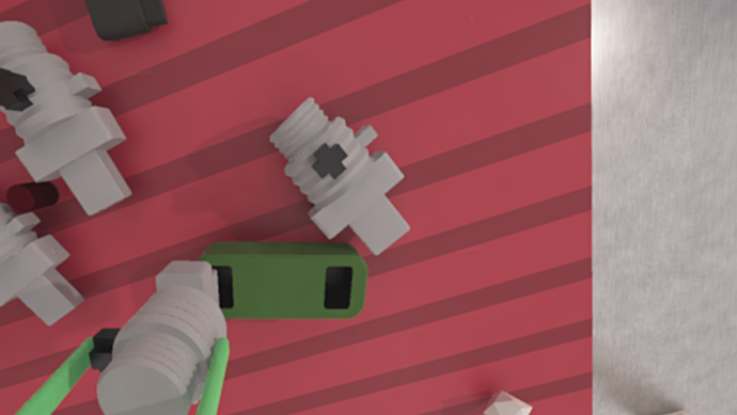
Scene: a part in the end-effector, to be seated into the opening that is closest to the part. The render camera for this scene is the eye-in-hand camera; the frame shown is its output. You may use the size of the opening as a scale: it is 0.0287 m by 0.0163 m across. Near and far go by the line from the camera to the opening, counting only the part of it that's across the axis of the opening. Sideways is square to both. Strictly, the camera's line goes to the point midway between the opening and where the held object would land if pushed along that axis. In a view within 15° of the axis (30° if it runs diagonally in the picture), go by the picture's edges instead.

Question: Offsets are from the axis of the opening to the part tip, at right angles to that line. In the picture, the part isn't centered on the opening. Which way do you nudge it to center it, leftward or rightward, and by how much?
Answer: Rightward, 6 mm
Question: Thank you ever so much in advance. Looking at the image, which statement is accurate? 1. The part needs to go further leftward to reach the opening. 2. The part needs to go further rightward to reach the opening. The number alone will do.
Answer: 2
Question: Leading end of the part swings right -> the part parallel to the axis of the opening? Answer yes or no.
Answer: no
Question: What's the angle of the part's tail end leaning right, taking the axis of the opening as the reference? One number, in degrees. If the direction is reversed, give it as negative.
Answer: -2
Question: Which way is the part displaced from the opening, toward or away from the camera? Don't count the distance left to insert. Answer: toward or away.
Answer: toward
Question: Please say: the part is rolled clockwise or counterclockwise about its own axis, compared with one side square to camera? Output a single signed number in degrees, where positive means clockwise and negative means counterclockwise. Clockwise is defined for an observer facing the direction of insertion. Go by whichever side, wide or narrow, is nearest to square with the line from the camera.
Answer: -31
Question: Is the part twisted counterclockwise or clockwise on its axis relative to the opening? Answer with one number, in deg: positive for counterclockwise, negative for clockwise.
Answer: 0
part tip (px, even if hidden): (207, 289)
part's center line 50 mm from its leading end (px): (180, 334)
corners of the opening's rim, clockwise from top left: (204, 265), (232, 265), (234, 309), (208, 308)
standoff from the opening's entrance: 13 mm
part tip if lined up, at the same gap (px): (216, 296)
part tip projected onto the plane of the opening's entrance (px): (211, 280)
